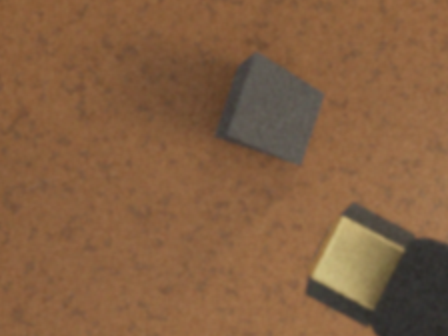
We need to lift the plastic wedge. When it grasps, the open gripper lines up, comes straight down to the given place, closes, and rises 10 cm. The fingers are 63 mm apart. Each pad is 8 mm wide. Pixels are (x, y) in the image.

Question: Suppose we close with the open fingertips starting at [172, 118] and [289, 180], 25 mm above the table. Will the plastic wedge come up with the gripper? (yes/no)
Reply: no
